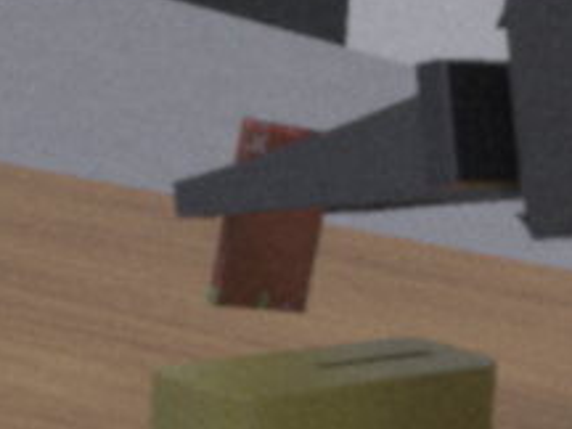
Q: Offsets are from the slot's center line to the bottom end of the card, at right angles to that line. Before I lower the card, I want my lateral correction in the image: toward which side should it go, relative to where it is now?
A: The right.
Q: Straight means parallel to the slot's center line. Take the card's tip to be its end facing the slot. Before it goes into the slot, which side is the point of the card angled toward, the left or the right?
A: It's angled toward the left.
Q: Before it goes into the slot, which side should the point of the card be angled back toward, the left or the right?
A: It should be angled back toward the right.
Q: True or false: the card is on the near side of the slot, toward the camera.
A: False
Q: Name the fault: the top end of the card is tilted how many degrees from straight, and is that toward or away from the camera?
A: 7 degrees away from the camera
